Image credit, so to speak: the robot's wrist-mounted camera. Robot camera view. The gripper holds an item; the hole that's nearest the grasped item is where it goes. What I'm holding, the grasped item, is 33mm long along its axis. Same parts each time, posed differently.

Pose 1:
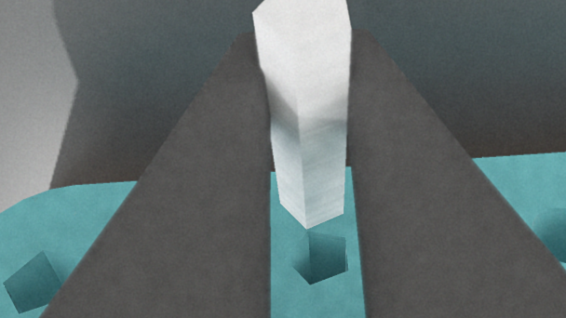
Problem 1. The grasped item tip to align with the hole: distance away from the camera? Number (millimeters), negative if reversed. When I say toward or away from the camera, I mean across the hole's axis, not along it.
-2
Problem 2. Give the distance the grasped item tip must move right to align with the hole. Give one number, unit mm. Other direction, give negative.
0
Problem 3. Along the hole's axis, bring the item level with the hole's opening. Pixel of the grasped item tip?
(316, 246)
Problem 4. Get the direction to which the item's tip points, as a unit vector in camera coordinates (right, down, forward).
[-0.07, 0.60, 0.79]

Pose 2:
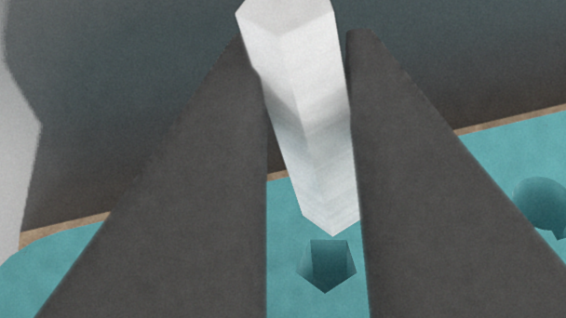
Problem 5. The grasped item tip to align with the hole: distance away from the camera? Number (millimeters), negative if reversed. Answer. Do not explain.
0
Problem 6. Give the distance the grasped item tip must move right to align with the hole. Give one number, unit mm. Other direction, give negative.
-2
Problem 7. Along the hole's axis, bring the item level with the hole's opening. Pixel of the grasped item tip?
(337, 261)
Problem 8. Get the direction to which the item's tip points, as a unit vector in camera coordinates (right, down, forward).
[0.06, 0.64, 0.76]

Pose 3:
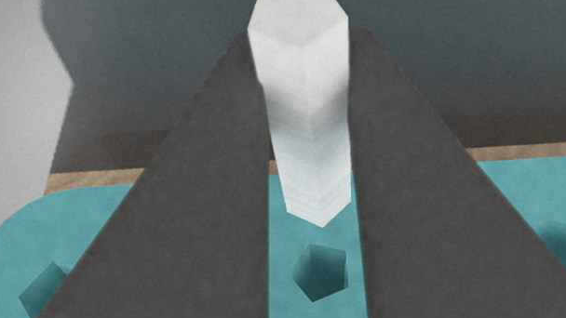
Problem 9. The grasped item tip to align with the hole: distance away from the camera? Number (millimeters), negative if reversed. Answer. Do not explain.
-4
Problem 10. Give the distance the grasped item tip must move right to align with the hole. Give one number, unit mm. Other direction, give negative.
0
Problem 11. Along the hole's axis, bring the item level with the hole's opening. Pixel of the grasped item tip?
(319, 243)
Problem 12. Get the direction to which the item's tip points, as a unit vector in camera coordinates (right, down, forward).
[-0.03, 0.59, 0.81]

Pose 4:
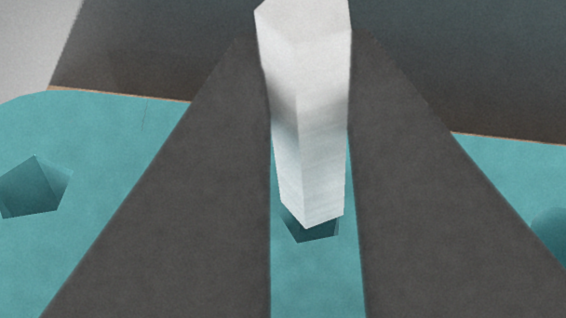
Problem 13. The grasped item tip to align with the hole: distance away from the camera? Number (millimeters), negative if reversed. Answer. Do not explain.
0
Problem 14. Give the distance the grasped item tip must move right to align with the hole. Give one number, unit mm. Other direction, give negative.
0
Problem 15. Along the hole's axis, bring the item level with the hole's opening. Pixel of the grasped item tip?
(312, 215)
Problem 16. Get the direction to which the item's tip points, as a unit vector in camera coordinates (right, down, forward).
[-0.07, 0.60, 0.79]

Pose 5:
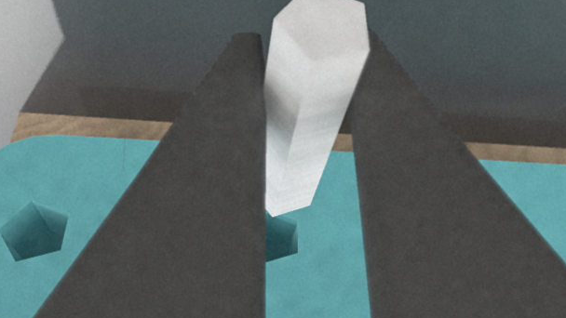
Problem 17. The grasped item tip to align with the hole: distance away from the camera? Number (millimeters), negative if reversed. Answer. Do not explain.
2
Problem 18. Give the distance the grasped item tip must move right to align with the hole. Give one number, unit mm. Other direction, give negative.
1
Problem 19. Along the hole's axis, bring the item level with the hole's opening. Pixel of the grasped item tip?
(267, 246)
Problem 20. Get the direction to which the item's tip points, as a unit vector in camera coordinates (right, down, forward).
[-0.25, 0.53, 0.81]

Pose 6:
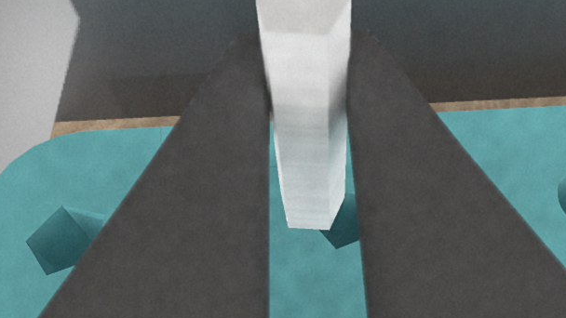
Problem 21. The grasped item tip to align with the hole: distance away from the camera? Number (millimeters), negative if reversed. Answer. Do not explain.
1
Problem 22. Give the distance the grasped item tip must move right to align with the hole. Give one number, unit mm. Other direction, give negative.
4
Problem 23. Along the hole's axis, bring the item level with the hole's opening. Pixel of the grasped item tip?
(312, 222)
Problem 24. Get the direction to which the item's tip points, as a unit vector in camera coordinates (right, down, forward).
[-0.07, 0.63, 0.77]

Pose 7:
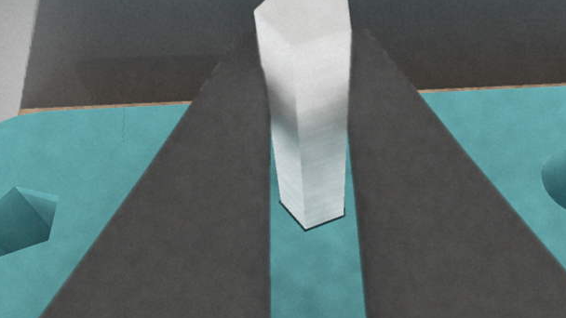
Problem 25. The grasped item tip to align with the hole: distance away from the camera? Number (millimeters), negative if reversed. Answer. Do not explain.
0
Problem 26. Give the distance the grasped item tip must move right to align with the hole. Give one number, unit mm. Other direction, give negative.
0
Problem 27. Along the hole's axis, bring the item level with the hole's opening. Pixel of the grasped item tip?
(314, 199)
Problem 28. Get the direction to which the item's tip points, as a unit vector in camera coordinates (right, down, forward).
[-0.07, 0.60, 0.79]

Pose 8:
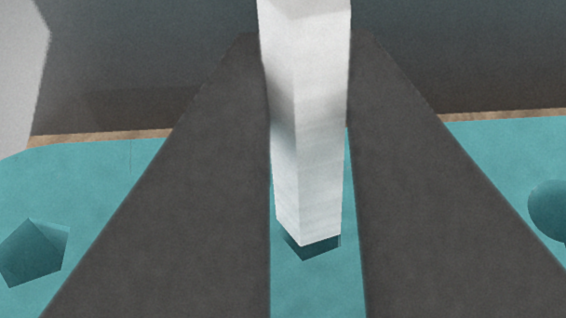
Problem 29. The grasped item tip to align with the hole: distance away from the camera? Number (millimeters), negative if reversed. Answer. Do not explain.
2
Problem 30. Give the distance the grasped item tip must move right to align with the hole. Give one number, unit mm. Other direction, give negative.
0
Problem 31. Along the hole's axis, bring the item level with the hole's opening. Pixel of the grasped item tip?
(312, 241)
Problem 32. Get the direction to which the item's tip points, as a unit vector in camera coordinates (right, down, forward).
[-0.08, 0.71, 0.70]
